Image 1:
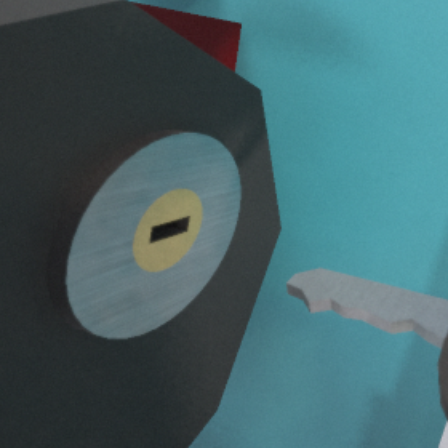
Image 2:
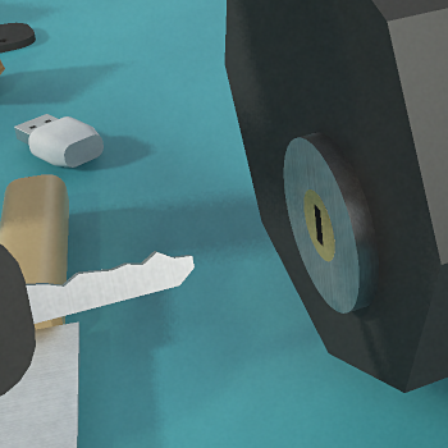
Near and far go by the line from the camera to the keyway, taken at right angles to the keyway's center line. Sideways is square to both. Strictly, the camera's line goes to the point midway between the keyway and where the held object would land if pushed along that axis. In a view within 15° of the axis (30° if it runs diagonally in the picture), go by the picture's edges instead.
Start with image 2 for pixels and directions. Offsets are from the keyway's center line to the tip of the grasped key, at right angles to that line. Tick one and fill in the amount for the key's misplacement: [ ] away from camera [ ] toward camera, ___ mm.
Away from camera, 6.1 mm

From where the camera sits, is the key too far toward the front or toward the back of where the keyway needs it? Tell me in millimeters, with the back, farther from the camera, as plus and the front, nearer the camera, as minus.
+6.1 mm

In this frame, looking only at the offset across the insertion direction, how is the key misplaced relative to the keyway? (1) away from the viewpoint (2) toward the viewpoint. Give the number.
1

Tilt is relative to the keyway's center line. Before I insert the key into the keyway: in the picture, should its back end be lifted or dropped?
Dropped
